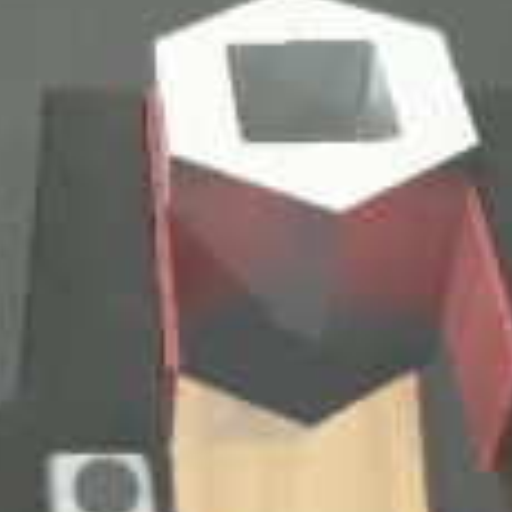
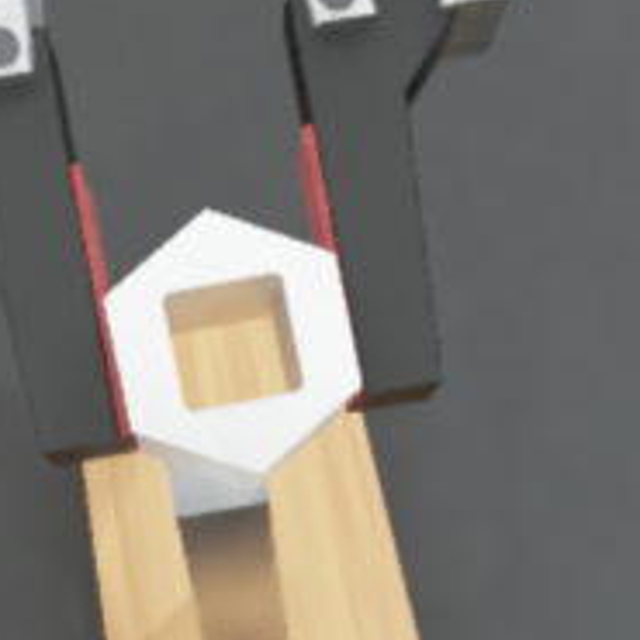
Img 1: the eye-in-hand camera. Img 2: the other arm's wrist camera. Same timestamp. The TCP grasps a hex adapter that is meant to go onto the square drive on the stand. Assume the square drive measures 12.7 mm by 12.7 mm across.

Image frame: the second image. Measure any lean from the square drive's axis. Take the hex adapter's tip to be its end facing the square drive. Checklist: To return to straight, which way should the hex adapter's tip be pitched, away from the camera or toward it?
The tip should be pitched 30.9° toward the camera.
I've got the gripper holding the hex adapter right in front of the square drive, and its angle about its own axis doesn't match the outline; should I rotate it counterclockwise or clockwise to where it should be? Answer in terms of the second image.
Rotate it 1.6° clockwise.
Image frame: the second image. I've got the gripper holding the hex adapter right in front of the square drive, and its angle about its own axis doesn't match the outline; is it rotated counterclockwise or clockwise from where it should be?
It's rotated 1.6° counterclockwise from where it should be.
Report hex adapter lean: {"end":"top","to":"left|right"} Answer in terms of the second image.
{"end":"top","to":"right"}
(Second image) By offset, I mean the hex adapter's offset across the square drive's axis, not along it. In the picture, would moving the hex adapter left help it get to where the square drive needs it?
Yes
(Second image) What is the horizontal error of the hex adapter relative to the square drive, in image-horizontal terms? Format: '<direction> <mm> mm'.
right 3.7 mm
